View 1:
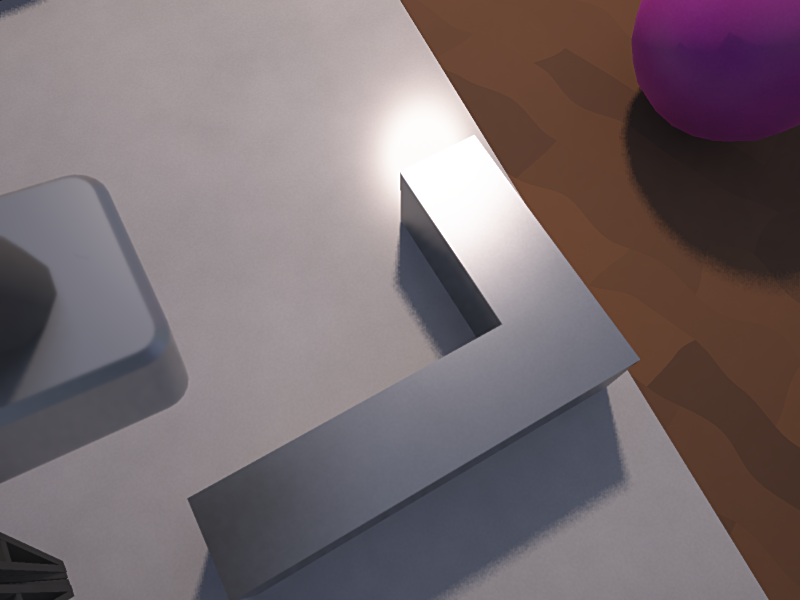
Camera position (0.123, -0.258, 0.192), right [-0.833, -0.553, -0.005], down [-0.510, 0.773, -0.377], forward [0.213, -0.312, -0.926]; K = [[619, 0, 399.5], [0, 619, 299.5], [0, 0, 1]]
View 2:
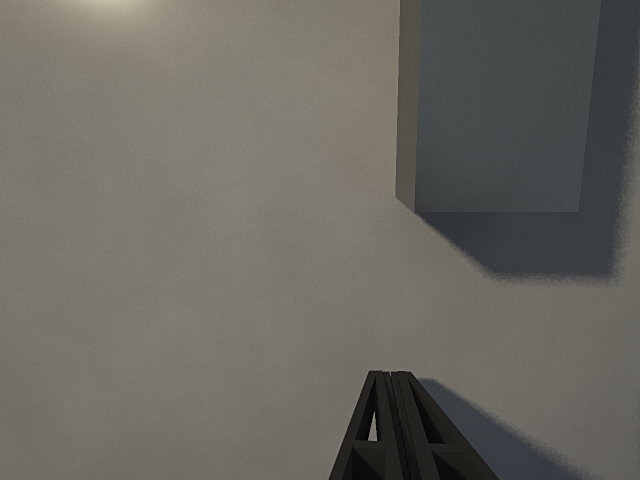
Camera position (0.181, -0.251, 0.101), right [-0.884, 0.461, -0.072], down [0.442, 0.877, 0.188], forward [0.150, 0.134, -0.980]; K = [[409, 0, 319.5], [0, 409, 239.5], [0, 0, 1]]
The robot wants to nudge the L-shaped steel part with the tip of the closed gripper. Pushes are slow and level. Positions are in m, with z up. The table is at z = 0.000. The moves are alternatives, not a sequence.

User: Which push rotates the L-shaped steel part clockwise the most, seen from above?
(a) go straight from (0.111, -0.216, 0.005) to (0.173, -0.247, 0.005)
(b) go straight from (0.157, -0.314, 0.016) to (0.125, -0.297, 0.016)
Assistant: (a)
